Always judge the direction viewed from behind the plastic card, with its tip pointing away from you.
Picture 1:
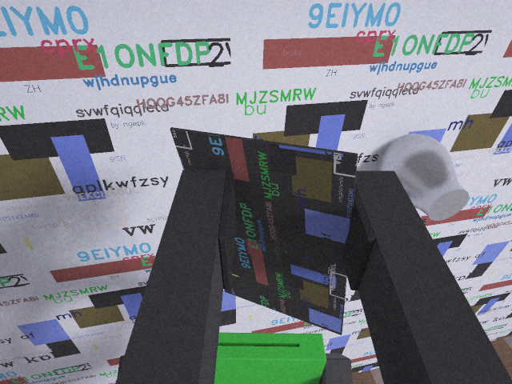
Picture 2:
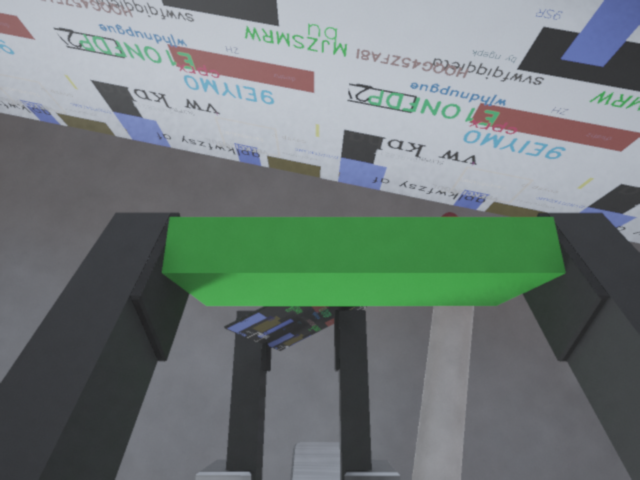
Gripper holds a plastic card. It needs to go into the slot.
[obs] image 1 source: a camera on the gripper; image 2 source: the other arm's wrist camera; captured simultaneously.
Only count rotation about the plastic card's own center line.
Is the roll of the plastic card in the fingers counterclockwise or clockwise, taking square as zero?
clockwise
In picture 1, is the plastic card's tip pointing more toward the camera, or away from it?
away
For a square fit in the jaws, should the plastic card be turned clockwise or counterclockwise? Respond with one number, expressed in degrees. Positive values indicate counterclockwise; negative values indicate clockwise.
25
